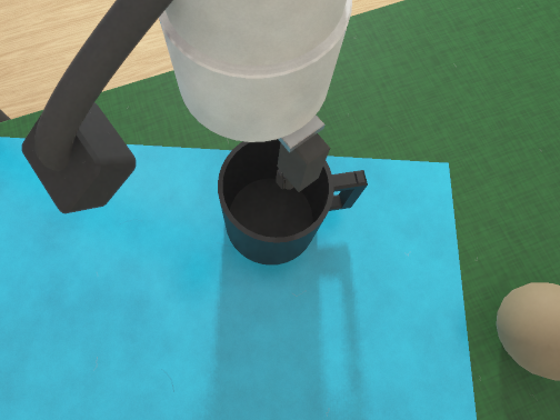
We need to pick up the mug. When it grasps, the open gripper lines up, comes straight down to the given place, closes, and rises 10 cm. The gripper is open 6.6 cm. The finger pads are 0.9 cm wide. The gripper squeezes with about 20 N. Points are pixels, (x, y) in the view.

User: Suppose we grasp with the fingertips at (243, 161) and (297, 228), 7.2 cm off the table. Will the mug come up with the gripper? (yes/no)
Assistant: no
